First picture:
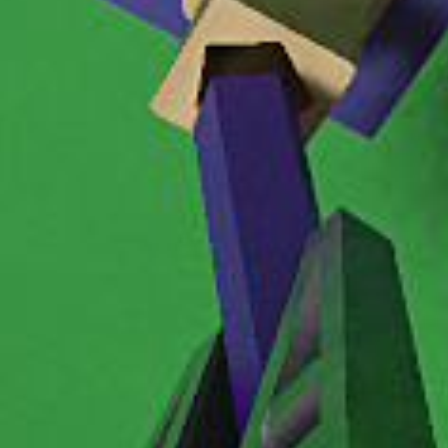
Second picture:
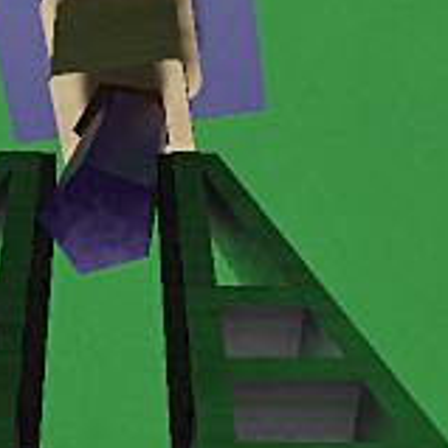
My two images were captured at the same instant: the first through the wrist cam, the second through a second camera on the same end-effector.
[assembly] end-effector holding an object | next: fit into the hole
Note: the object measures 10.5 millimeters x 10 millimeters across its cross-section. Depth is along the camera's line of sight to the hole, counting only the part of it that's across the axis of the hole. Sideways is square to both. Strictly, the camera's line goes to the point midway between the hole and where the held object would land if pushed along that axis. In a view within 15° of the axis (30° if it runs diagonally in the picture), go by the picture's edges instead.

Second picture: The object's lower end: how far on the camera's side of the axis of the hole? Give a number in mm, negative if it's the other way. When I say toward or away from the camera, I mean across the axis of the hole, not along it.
0

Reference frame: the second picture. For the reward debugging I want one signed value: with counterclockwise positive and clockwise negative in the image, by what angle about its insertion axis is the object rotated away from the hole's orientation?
-9°

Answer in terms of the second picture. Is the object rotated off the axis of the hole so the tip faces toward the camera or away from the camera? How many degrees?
away, 20°

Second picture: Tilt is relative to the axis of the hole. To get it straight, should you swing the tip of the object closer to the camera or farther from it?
closer

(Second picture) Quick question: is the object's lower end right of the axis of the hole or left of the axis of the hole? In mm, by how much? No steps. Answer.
right, 1 mm

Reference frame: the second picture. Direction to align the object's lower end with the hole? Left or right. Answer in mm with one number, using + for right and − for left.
-1

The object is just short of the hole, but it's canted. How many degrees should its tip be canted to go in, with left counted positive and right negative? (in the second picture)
+4°
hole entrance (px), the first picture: (252, 88)
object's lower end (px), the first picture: (245, 110)
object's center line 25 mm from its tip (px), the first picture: (279, 287)
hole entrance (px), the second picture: (124, 123)
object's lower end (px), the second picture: (129, 133)
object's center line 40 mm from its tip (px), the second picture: (102, 212)
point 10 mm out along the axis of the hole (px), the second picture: (124, 165)
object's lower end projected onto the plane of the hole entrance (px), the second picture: (128, 120)
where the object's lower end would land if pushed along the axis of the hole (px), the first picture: (252, 94)

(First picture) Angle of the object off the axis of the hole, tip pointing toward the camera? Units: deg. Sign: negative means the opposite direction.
1
